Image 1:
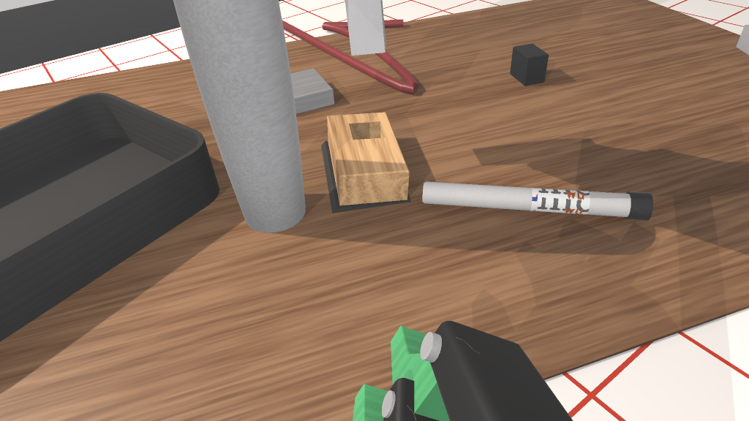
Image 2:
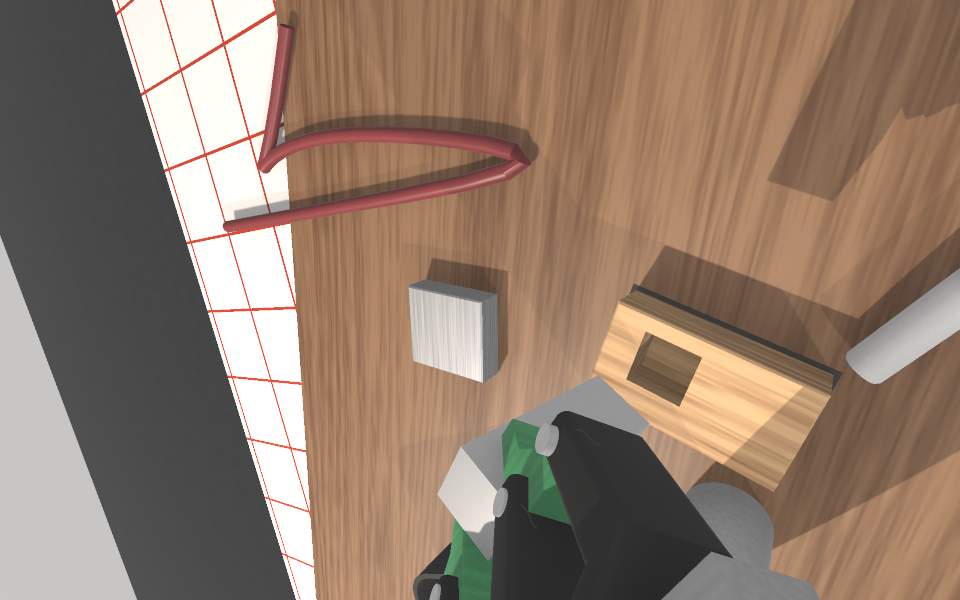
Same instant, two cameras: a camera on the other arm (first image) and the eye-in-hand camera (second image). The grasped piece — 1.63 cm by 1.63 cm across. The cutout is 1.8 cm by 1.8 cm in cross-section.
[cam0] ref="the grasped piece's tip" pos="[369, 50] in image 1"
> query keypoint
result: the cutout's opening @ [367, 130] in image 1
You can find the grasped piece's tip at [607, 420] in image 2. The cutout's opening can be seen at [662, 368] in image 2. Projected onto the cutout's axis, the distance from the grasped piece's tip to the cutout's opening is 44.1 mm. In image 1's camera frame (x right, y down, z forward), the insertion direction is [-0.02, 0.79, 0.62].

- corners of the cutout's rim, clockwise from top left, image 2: [645, 331], [702, 357], [679, 406], [626, 379]
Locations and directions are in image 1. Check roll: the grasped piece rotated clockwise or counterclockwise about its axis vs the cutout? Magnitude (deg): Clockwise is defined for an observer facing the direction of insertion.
12° clockwise
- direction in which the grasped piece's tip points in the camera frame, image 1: [0.10, 0.88, 0.47]
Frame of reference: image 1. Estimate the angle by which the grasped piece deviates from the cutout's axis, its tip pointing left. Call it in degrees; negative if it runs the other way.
-7
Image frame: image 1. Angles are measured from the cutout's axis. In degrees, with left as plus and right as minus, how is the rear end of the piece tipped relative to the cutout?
+7°
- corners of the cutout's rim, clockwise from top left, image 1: [348, 123], [380, 121], [386, 137], [352, 139]
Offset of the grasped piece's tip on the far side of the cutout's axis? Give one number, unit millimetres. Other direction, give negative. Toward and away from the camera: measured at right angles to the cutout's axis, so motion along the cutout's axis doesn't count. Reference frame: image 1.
+1.2
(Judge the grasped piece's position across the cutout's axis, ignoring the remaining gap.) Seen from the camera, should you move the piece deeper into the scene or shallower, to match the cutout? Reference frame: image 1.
Shallower
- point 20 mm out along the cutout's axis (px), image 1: [367, 96]
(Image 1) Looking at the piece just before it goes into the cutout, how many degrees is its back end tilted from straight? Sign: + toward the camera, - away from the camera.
-10°
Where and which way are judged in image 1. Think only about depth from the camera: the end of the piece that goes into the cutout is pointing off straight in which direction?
Toward the camera
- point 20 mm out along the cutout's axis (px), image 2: [641, 391]
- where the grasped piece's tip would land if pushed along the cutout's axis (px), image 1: [368, 129]
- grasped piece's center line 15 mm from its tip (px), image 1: [366, 18]
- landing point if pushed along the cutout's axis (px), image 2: [660, 365]
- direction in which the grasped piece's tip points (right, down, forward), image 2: [0.72, -0.21, 0.67]
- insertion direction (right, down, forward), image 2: [0.56, -0.21, 0.80]
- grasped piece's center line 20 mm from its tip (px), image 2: [557, 452]
